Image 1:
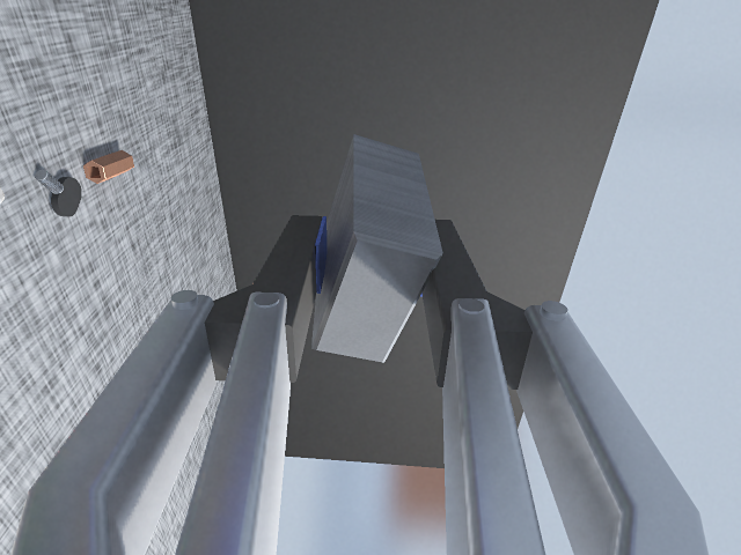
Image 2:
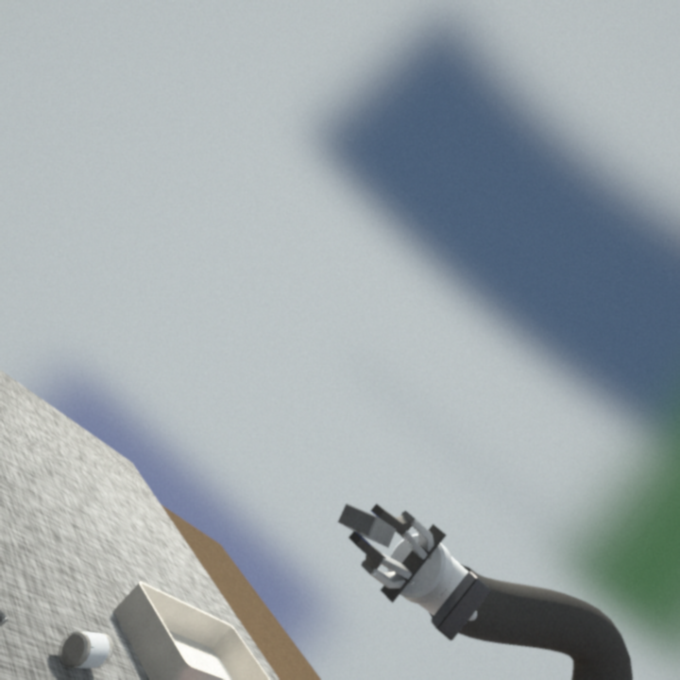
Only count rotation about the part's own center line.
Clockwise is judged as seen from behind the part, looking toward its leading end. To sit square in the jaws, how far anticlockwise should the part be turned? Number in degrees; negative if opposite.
16.6
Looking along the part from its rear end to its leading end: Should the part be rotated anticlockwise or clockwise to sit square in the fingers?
Anticlockwise
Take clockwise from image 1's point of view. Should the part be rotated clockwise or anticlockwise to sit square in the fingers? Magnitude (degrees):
Anticlockwise, 16.6 degrees
